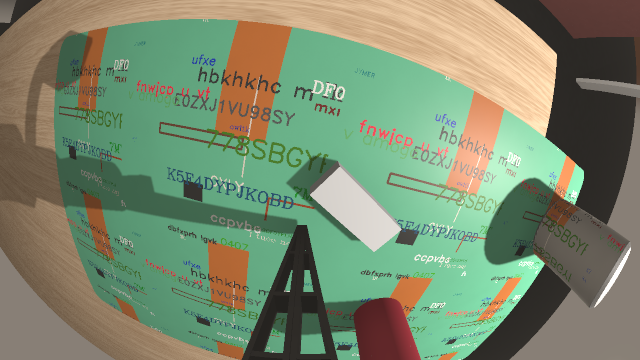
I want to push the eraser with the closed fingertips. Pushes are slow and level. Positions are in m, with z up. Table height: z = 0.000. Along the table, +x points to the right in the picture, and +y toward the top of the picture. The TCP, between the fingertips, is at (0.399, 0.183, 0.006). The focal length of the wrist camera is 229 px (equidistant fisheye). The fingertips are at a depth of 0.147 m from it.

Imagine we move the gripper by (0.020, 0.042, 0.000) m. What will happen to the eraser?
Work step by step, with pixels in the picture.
The push goes from (302, 232) to (333, 171).
In the picture, it goes mostly up.
The center of mass is at (357, 209).
The push's line passes left of the center of mass.
Pushing up, left of the center of mass, turns it clockwise.
Answer: It slides, and turns clockwise by about 35° (seen from above).

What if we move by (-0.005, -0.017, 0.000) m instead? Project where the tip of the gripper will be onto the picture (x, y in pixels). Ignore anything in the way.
(296, 252)

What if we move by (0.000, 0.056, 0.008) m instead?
(298, 150)

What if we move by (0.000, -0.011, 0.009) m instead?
(302, 253)

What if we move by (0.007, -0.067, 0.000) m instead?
(314, 299)
